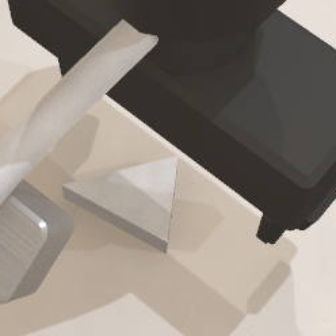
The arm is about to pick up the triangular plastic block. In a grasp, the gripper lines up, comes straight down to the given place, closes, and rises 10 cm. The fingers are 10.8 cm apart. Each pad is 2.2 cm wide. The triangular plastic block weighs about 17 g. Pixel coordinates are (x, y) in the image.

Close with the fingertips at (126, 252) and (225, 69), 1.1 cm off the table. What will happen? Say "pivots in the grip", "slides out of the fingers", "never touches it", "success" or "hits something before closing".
success
